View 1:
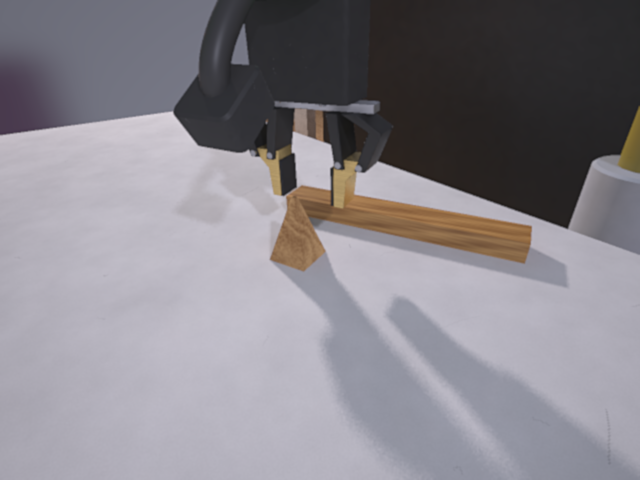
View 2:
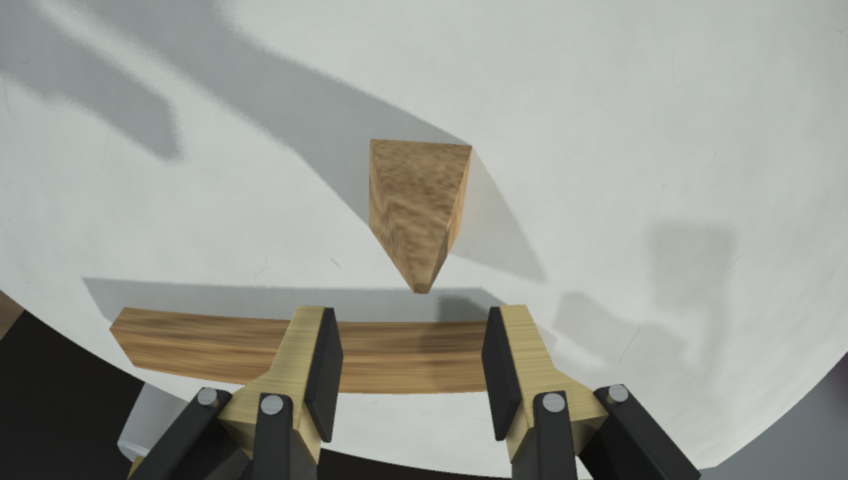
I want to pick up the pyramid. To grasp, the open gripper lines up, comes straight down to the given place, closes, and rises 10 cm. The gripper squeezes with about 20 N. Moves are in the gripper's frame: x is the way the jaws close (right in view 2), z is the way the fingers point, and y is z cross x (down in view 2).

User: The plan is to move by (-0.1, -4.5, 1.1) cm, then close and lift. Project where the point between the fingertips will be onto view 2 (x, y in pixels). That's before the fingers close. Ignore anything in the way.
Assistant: (406, 158)

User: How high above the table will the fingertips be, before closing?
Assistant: 3.0 cm

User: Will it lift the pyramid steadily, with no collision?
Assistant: No

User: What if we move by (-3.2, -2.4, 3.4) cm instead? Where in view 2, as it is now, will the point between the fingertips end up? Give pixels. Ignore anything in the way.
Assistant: (310, 197)
